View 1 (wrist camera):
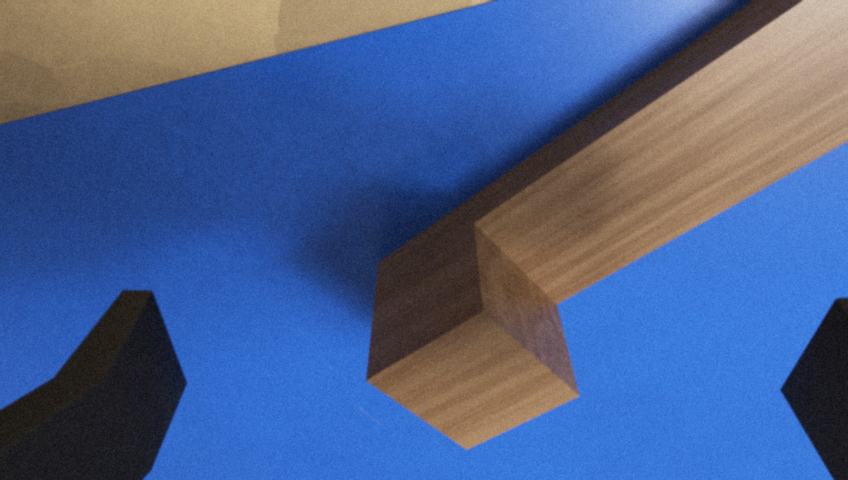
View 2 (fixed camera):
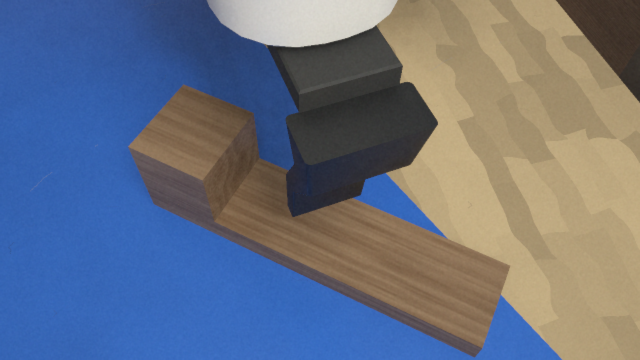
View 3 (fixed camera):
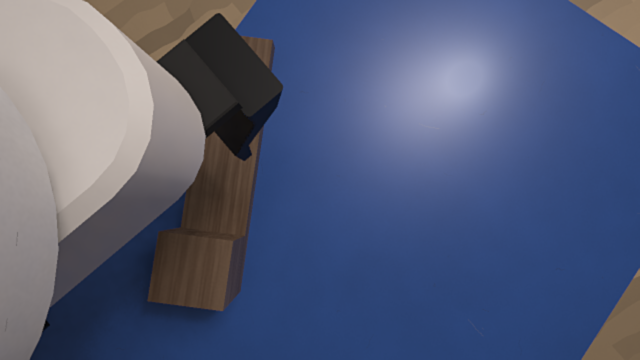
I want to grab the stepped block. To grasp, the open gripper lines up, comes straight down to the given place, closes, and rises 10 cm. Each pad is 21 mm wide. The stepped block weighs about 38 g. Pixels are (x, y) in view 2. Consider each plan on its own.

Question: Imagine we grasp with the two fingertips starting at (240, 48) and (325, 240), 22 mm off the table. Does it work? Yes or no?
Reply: No

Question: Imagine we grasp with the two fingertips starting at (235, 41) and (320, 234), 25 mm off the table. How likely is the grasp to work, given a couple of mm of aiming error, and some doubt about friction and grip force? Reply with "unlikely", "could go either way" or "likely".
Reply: unlikely
